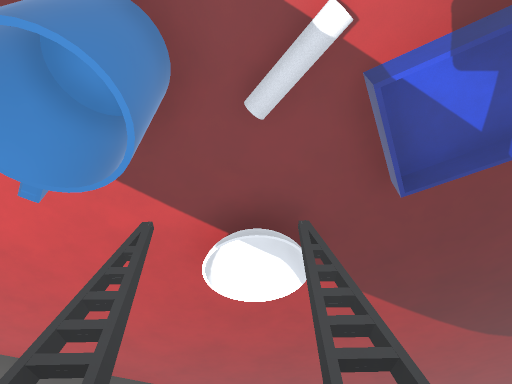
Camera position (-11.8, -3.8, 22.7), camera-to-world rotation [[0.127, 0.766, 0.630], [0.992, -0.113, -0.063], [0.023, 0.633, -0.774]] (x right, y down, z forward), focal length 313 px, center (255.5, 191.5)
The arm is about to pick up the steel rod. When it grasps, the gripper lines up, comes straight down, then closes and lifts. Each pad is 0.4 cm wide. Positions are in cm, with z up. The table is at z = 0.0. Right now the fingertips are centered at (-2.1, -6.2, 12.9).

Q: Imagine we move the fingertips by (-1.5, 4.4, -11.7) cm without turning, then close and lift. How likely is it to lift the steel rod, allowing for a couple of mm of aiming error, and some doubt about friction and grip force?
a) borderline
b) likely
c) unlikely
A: a

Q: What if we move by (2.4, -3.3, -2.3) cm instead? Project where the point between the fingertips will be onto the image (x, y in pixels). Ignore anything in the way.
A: (178, 232)

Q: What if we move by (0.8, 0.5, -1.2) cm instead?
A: (240, 216)
